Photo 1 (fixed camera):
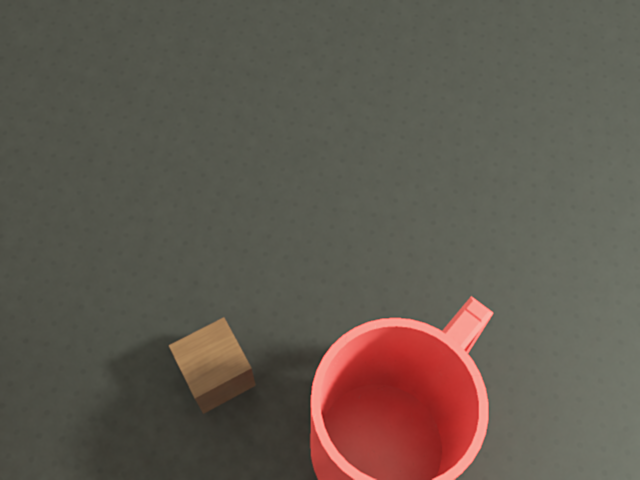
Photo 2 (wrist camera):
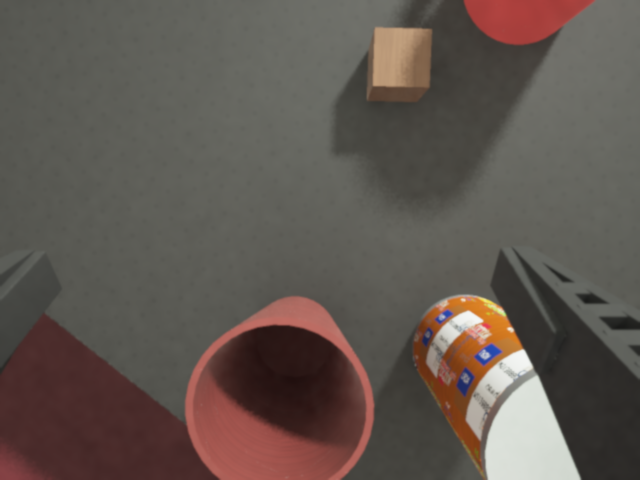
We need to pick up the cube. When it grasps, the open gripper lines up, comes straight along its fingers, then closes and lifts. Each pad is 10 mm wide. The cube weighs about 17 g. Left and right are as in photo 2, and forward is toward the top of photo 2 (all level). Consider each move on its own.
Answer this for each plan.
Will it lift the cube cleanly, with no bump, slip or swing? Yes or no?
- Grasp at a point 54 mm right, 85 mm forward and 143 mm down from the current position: No
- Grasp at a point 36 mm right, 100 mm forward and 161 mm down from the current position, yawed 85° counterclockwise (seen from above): No
